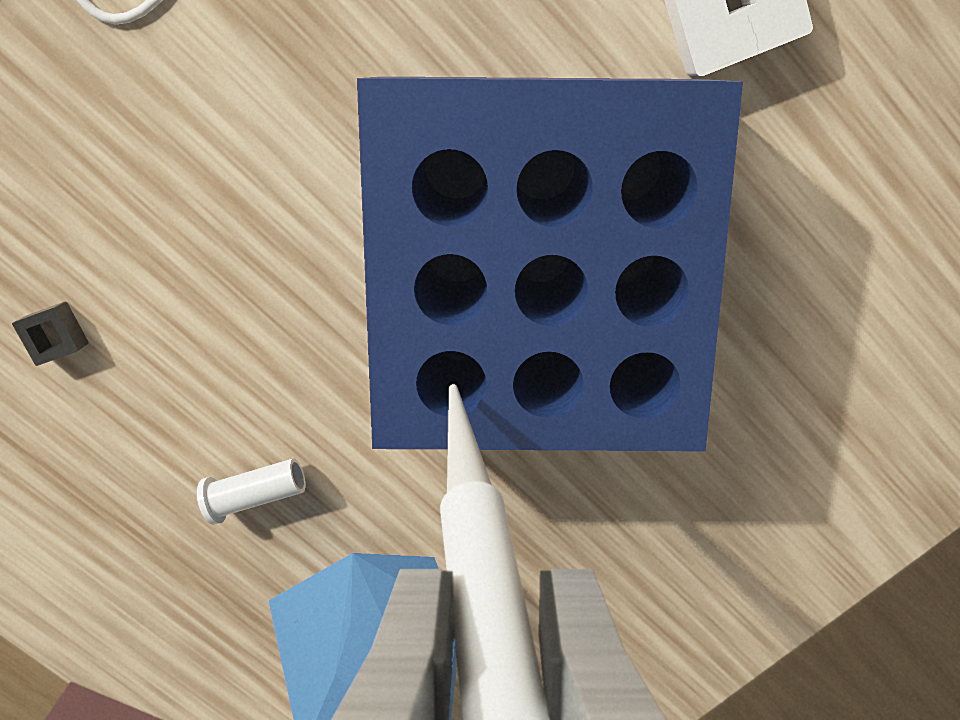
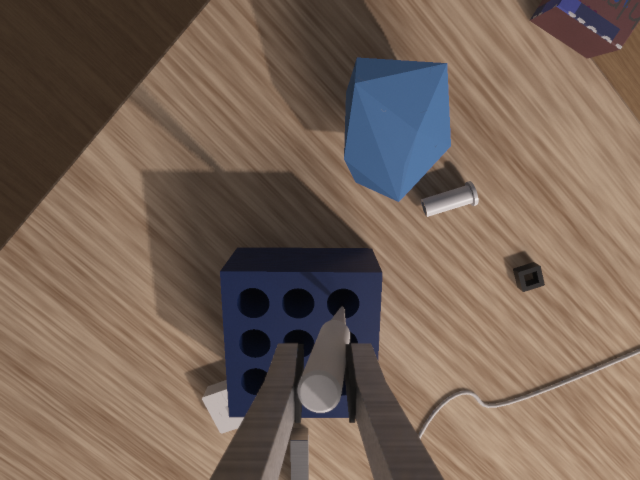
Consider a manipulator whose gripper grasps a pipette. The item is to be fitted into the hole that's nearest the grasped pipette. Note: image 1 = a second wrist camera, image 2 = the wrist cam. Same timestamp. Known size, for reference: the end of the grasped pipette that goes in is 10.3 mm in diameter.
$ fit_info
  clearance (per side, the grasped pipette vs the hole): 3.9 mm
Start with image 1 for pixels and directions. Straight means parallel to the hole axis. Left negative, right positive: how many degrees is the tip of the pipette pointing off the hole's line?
-8°
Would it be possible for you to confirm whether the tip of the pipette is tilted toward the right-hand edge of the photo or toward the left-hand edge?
It is tilted toward the left-hand edge.
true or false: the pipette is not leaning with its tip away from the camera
true
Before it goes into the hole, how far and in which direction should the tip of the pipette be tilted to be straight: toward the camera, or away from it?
10° away from the camera
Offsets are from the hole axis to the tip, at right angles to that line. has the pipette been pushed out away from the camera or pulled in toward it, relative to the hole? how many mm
pulled in toward the camera, 1 mm
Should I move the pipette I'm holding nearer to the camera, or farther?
I should move it farther.
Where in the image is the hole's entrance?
(451, 384)
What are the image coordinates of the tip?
(453, 387)
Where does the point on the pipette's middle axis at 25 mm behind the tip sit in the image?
(462, 445)
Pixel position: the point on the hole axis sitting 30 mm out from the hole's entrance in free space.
(445, 431)
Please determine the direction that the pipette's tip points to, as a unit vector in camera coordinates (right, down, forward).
[-0.12, -0.49, 0.86]
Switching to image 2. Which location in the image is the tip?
(342, 308)
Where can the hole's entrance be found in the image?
(343, 303)
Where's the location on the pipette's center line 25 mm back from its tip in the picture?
(338, 321)
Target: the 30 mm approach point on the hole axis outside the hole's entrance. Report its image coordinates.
(346, 329)
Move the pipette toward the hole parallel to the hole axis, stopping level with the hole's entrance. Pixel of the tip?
(341, 305)
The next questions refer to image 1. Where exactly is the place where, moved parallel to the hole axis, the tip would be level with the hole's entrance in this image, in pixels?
(454, 381)
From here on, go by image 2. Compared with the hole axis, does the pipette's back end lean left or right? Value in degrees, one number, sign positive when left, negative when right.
+5
